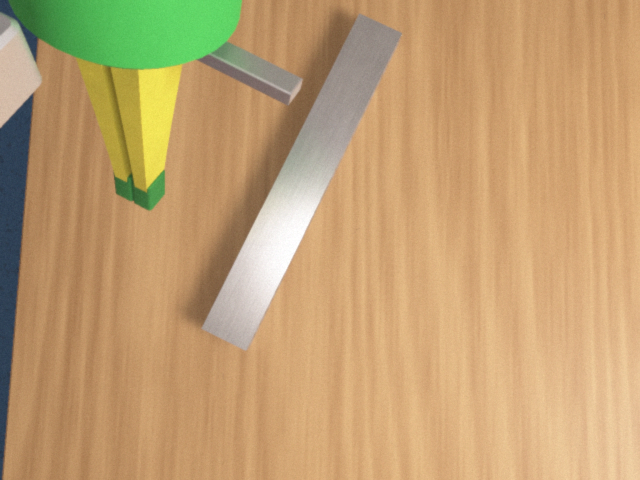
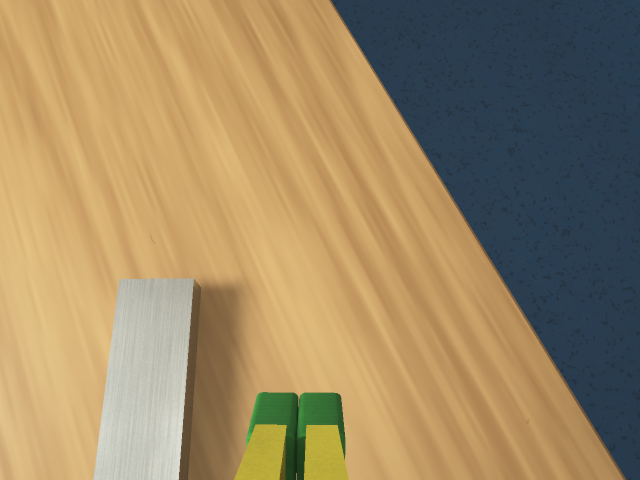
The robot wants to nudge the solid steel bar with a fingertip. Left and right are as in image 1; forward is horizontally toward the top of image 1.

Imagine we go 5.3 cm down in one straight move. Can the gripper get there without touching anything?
Yes
